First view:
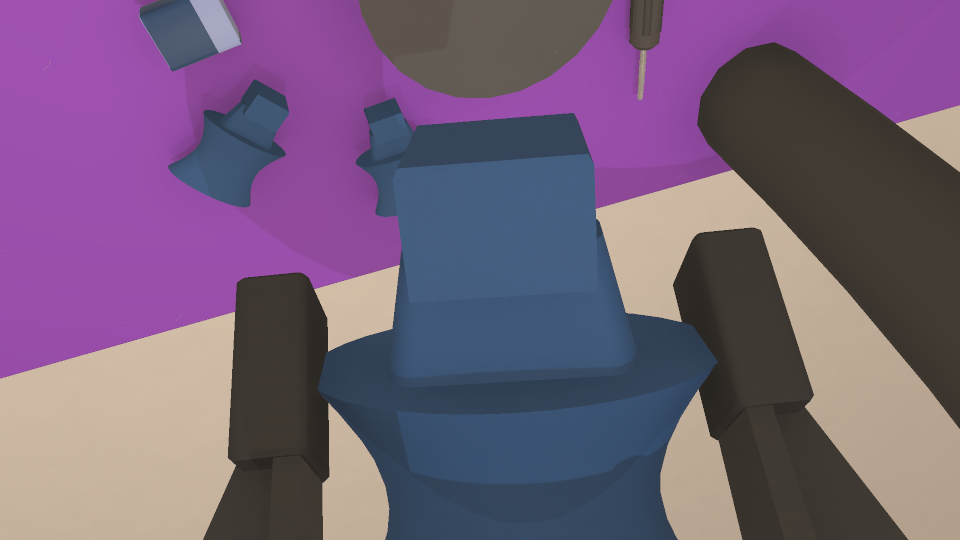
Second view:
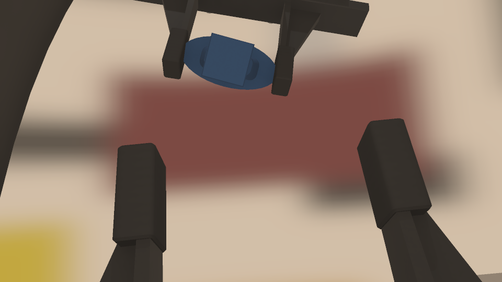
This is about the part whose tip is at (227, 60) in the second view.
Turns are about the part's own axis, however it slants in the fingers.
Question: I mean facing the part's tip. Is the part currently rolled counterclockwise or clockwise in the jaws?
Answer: Clockwise

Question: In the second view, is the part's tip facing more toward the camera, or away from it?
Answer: Toward

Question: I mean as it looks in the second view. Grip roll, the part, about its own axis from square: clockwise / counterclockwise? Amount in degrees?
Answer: 6° clockwise
